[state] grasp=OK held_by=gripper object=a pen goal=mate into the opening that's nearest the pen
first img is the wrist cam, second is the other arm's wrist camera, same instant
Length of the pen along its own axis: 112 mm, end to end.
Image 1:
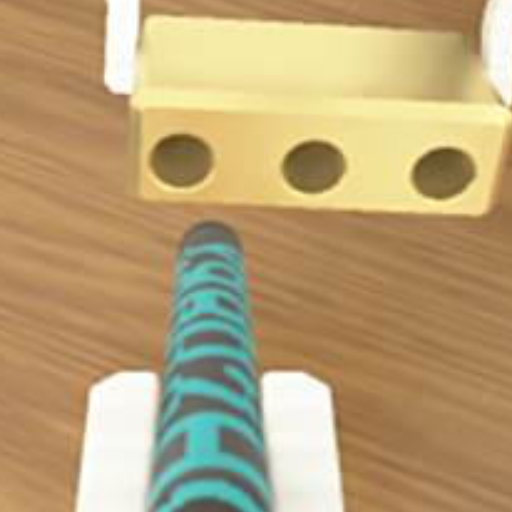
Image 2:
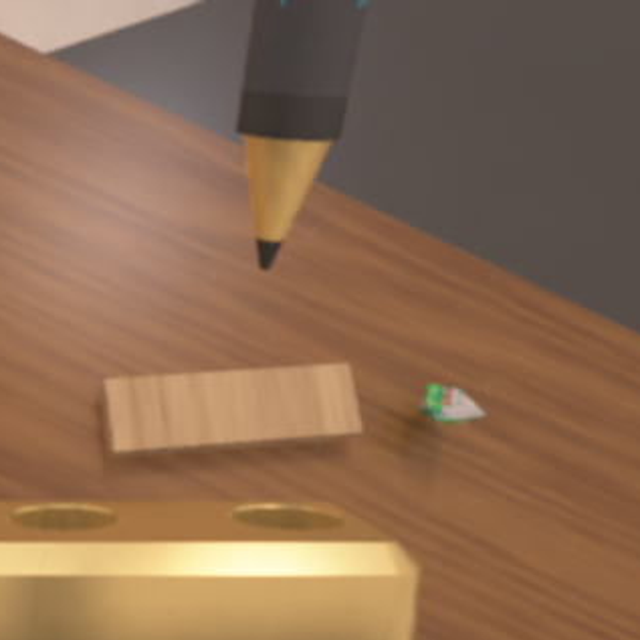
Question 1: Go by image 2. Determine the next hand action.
Swing the pen's tail end 7° left and 19° away from the camera, pivoting on its leading end. Shift the pen 3.6 mm right and 5.1 mm away from the camera. Then push it straight in.
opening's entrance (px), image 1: (181, 162)
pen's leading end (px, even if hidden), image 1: (210, 229)
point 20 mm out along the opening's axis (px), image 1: (180, 223)
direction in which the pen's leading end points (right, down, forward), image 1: [-0.01, -0.15, 0.99]
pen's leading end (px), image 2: (264, 268)
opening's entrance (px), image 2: (286, 516)
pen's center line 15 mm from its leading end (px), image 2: (292, 106)
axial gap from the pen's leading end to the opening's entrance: 26.7 mm
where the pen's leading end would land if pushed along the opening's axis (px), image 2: (252, 524)
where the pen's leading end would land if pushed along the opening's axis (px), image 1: (208, 146)
